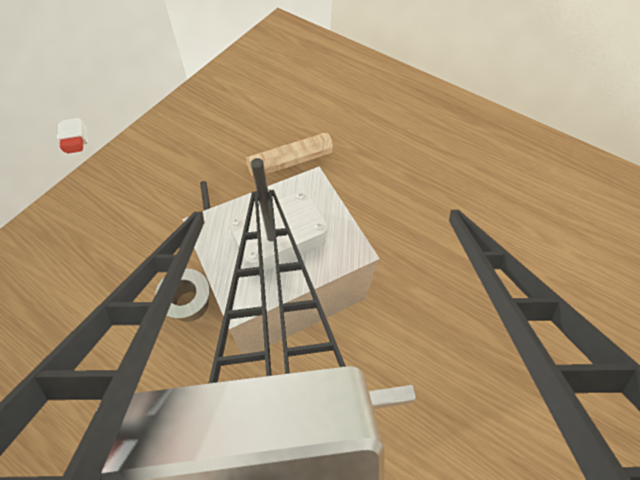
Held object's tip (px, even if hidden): [271, 236]
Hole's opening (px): [271, 237]
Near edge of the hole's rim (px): [272, 241]
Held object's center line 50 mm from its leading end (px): [262, 188]
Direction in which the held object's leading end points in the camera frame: [0.01, 0.53, 0.85]
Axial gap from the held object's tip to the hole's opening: 4.6 mm
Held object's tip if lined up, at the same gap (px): [271, 233]
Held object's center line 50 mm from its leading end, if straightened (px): [265, 191]
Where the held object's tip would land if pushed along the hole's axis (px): [272, 239]

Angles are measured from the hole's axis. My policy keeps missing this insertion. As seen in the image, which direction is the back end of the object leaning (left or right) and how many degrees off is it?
Left, 2 degrees

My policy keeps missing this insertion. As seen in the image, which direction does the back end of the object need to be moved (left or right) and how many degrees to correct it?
Right, 2 degrees

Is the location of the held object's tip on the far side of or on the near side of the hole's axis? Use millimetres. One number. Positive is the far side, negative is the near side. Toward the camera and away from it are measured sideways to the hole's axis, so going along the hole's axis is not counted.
-2.0

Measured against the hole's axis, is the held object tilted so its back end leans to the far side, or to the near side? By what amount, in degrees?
Far side, 2 degrees
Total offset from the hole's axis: 2.0 mm
